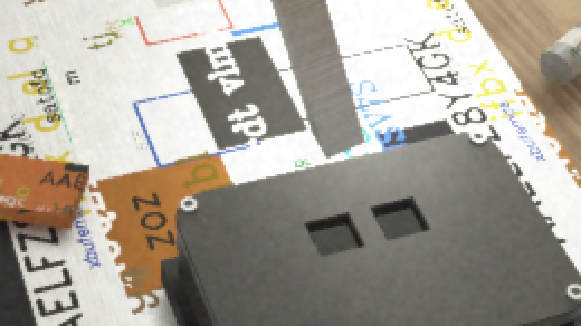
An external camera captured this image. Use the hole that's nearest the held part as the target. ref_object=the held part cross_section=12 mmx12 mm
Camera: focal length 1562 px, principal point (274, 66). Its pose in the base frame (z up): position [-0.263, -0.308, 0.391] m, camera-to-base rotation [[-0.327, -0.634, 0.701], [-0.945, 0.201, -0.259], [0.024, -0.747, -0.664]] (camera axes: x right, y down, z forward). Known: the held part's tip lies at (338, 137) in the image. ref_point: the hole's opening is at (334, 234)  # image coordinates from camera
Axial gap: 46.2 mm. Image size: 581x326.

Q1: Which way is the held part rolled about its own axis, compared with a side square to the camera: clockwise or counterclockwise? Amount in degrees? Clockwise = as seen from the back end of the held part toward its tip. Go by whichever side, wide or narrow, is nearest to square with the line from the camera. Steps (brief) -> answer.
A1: Across its tip, its midline runs from (318, 146) to (357, 129)
Square to the camera, that would run from (317, 143) to (359, 131)
So it's rolled about 10° counterclockwise
So: 10° counterclockwise
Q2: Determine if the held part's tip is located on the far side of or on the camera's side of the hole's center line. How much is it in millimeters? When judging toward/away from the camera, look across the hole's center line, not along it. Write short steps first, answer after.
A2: Tip at (338, 137), hole at (334, 234)
Gap along the axis ≈ 46.2 mm
Pushed straight in, it lands at (330, 248)
Its miss has a component of 14.3 px towards the camera
Scale that way ≈ 2.48 px/mm
Offset = 14.3 / 2.48 = 5.8 mm
So: 5.8 mm to the camera's side
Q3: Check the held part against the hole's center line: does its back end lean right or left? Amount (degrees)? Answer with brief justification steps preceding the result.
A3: Tip at (338, 137)
30 mm back along its center line: (316, 61)
If it were straight, that would be at (344, 57)
The difference has a component of 27.5 px left
At about 3.75 px/mm, that's 27.5 / 3.75 = 7.3 mm
Its back end leans asin(7.3 / 30) = 14° that way, so its tip points right
So: 14° left
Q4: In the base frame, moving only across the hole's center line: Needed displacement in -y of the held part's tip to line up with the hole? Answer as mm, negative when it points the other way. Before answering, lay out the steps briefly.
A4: Move right ≈ 0.9 mm, along [-0.40, -0.92, 0.00]
Move away from the camera ≈ 5.8 mm, along [0.92, -0.40, 0.00]
y: 0.9 × -0.92 + 5.8 × -0.4 = -3.1 mm
So: 3.1
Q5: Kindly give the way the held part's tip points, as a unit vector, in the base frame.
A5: [-0.05, -0.24, -0.97]
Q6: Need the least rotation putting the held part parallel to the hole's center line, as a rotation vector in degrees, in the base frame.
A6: [14, -3, 0]
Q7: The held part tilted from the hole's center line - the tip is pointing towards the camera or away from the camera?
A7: away
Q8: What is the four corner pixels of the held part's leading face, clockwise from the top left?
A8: (311, 132), (350, 116), (365, 142), (326, 159)
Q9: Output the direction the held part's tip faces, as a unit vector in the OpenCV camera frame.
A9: [0.22, 0.71, 0.67]
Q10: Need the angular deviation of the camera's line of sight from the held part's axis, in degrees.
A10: 45
